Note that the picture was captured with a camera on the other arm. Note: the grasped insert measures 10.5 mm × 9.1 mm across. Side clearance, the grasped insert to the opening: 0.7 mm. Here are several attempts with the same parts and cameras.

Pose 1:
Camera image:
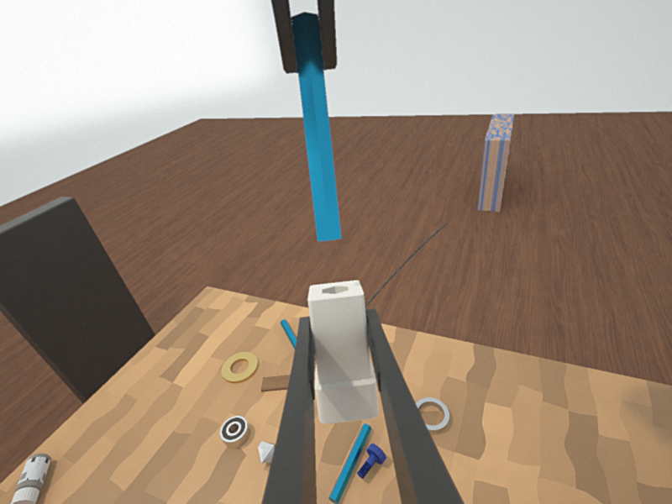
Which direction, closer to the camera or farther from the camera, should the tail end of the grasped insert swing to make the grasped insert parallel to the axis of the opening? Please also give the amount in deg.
0.0 degrees

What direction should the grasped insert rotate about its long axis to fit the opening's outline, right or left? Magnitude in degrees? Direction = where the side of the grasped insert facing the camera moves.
0.0 degrees

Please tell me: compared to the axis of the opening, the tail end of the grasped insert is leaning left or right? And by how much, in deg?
0.0 degrees

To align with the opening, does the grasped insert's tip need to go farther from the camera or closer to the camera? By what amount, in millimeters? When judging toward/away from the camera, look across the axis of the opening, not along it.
0 mm

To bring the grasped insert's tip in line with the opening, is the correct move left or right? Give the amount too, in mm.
0 mm

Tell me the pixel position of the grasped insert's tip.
(329, 238)

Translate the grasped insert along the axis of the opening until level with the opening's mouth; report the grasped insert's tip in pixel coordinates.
(335, 289)

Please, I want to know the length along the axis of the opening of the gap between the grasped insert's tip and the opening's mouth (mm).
20 mm

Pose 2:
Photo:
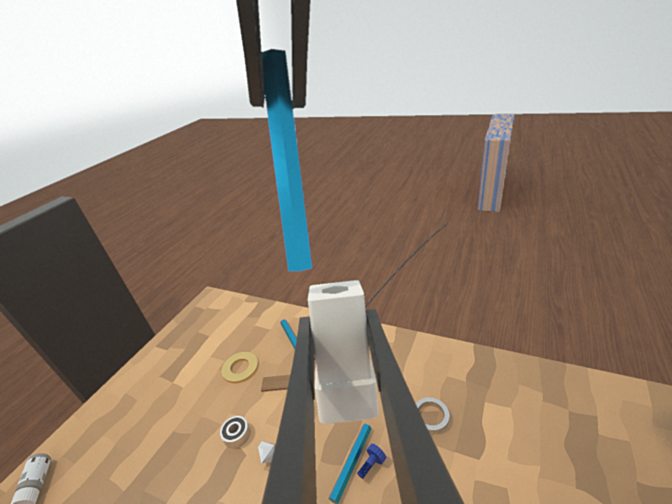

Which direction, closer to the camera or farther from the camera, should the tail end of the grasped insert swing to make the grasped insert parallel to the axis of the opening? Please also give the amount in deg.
0.0 degrees

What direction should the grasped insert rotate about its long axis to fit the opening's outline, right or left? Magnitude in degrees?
left, 1.5 degrees

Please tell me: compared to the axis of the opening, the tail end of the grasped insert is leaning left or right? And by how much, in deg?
0.0 degrees

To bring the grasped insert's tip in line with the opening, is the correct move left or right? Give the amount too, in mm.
right, 12 mm

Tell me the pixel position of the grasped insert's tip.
(300, 268)

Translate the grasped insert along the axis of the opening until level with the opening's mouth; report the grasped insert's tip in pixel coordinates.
(303, 293)

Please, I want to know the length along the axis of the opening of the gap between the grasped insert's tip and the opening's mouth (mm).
10 mm

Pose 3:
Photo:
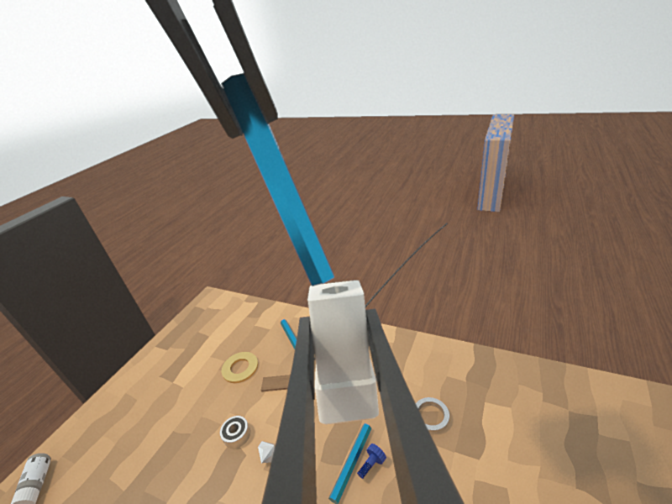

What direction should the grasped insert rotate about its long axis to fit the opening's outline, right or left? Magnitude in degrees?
0.0 degrees

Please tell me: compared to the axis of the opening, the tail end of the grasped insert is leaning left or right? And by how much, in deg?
left, 16.7 degrees

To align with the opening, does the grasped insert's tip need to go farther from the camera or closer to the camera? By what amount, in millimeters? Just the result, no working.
farther, 4 mm

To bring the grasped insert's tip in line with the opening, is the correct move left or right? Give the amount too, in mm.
right, 4 mm

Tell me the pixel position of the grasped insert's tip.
(323, 280)

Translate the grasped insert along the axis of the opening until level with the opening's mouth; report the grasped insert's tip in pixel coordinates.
(324, 293)

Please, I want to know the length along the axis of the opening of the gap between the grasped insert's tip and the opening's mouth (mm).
5 mm

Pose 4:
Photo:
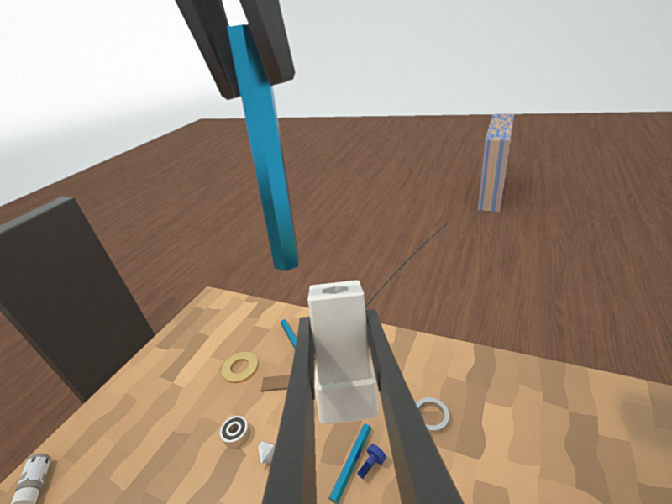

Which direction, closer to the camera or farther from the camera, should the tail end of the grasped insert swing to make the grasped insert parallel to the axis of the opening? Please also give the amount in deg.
farther, 19.2 degrees

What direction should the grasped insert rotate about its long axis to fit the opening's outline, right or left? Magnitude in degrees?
right, 2.5 degrees

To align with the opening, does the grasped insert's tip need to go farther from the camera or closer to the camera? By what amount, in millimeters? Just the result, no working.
farther, 1 mm

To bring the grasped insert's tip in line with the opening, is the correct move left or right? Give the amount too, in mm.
right, 17 mm

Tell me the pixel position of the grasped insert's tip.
(287, 264)

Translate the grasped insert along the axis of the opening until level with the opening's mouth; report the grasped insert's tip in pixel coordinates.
(291, 296)

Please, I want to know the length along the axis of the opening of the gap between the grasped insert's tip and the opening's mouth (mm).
13 mm

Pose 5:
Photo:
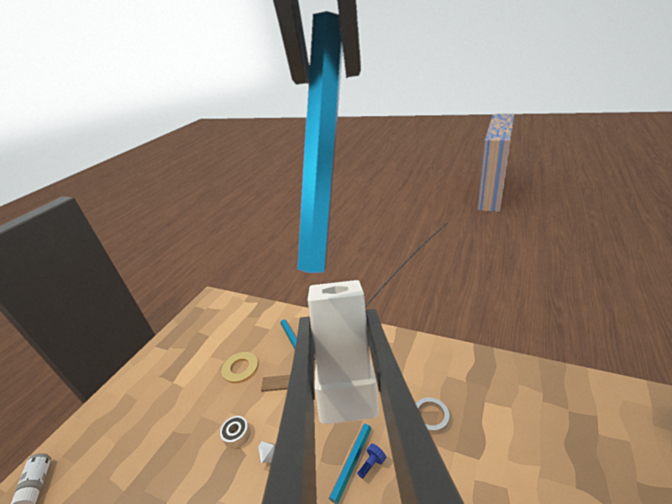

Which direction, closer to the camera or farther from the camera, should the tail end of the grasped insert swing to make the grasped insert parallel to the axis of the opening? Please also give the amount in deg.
farther, 3.8 degrees

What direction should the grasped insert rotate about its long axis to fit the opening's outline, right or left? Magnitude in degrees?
right, 7.8 degrees

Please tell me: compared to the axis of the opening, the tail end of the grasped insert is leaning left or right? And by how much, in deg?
right, 10.6 degrees

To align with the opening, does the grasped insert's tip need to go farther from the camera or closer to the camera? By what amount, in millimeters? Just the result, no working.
farther, 16 mm

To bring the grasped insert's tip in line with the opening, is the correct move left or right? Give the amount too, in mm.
right, 8 mm

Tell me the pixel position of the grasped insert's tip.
(311, 268)

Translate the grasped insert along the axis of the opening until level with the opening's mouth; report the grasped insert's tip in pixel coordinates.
(316, 303)

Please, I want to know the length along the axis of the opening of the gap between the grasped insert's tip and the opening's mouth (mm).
13 mm

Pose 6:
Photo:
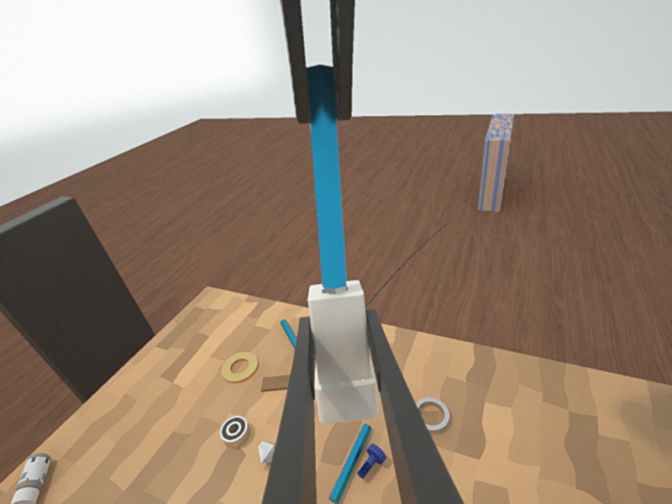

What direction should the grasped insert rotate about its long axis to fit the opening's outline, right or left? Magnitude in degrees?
left, 4.9 degrees

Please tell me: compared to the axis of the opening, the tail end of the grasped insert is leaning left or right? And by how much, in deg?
right, 2.3 degrees

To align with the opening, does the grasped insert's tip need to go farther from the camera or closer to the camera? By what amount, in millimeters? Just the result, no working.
farther, 4 mm

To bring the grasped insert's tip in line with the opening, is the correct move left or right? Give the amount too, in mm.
0 mm

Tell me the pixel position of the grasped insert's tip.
(334, 285)

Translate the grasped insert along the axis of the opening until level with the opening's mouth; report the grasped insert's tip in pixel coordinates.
(334, 292)

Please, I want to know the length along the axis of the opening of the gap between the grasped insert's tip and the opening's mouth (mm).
3 mm

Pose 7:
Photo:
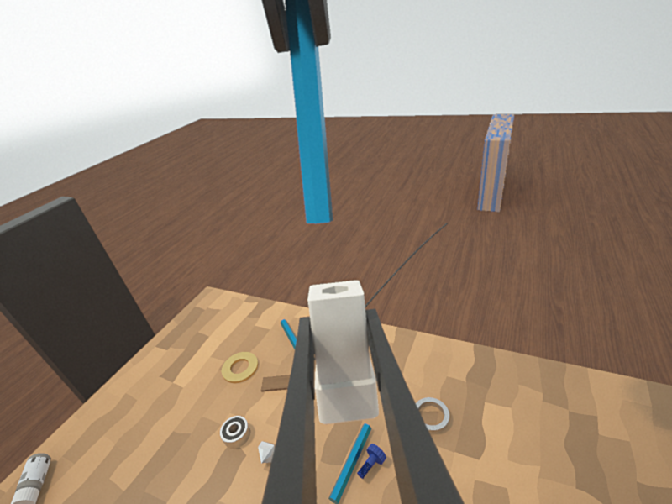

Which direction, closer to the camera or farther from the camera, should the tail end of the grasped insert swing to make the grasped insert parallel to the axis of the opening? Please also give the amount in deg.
farther, 1.0 degrees

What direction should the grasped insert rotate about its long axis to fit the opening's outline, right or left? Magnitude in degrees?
right, 14.7 degrees

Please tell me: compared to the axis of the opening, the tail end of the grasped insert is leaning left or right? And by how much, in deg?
right, 1.4 degrees

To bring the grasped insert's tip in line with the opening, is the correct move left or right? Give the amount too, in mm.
right, 3 mm

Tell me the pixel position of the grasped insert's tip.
(319, 222)

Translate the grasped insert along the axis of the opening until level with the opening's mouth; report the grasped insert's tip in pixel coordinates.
(327, 290)

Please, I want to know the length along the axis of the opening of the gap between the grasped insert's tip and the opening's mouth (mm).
27 mm

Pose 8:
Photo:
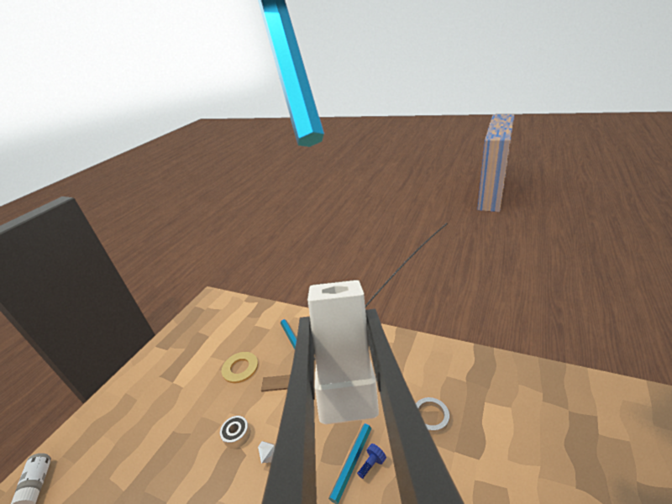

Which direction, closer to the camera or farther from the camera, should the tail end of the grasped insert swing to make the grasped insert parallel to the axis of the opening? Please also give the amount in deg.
closer, 19.6 degrees

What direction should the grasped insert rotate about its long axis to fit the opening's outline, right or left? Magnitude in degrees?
left, 12.0 degrees

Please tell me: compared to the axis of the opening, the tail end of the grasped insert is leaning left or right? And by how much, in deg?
left, 8.9 degrees

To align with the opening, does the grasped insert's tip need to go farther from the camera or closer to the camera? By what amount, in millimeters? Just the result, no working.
farther, 4 mm

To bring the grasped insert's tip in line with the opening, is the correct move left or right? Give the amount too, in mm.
right, 3 mm

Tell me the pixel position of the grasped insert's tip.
(310, 139)

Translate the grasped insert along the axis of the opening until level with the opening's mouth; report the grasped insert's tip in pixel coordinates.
(328, 293)

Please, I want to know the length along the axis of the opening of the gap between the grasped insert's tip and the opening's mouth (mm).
57 mm
